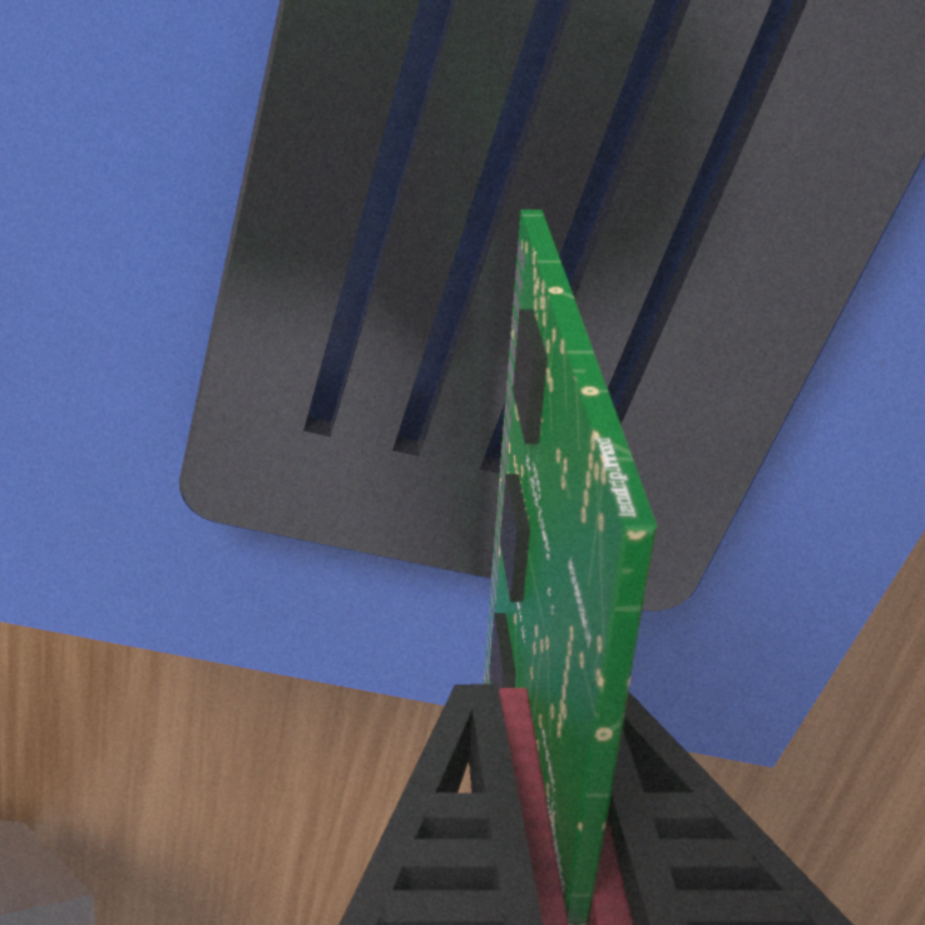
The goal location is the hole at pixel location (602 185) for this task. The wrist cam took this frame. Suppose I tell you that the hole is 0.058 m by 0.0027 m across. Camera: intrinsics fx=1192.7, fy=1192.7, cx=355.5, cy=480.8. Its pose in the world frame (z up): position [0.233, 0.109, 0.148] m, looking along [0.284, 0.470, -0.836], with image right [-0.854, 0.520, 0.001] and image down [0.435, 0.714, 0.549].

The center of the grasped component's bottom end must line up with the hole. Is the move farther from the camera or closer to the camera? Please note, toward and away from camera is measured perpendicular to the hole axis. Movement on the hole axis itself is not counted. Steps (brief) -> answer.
Leading end at [505, 513], hole at [602, 185]
Gap along the axis ≈ 7.6 mm
Pushed straight in, it lands at [496, 468]
Its miss has a component of 237.0 px farther from the camera
Scale that way ≈ 10.02 px/mm
Offset = 237.0 / 10.02 = 23.7 mm
=> Closer
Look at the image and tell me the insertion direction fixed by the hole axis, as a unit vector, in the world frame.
[0.00, 0.00, -1.00]
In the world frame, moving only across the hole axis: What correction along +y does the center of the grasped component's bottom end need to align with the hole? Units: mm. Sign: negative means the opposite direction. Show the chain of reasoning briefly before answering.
Move right ≈ 15.8 mm, along [-0.98, 0.20, 0.00]
Move farther from the camera ≈ -23.7 mm, along [0.20, 0.98, 0.00]
y: 15.8 × 0.2 + -23.7 × 0.98 = -20.1 mm
=> -20.1
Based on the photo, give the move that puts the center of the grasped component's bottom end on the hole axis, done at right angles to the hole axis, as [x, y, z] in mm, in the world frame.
[-20.2, -20.0, 0.0]
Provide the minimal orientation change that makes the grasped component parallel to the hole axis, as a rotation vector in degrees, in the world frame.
[0, 0, 0]
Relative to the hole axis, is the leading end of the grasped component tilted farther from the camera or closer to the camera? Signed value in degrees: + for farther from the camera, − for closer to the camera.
0
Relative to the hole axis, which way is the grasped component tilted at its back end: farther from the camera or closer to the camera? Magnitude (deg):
0 deg
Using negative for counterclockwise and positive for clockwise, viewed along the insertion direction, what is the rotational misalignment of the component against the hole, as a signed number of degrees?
-14°
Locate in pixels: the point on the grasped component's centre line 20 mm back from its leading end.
[533, 666]
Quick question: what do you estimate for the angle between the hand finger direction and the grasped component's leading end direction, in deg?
1
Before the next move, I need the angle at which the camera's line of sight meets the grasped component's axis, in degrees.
36
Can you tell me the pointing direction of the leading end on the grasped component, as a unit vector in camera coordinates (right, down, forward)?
[0.00, -0.55, 0.83]
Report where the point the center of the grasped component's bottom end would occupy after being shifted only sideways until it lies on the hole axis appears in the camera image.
[619, 219]
